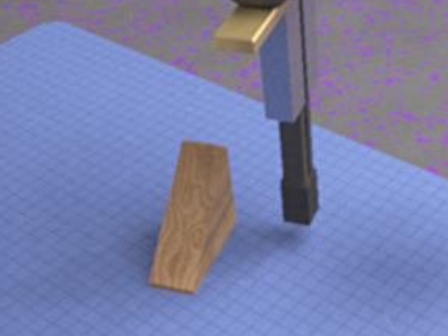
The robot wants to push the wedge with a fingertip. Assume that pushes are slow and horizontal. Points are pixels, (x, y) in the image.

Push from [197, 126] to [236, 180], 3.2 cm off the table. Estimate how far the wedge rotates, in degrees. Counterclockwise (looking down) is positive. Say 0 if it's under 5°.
-23
